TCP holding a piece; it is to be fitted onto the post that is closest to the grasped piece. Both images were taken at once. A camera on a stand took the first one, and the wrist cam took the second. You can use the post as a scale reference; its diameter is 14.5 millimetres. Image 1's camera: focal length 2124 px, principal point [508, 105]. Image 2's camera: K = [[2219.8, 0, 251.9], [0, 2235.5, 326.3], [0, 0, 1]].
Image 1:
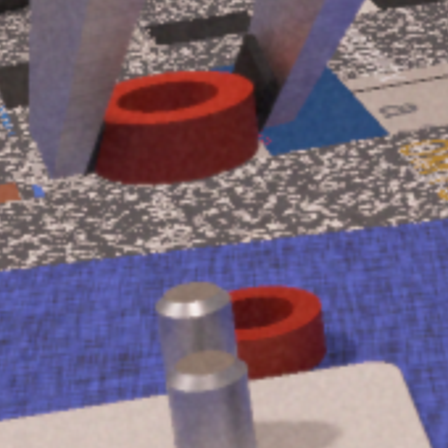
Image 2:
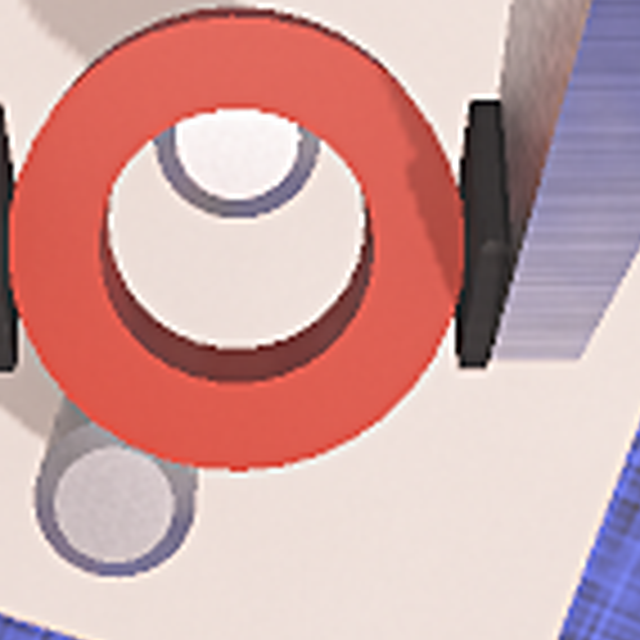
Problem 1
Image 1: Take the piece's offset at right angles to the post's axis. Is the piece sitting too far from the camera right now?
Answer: Yes

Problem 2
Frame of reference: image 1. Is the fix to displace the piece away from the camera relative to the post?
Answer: No
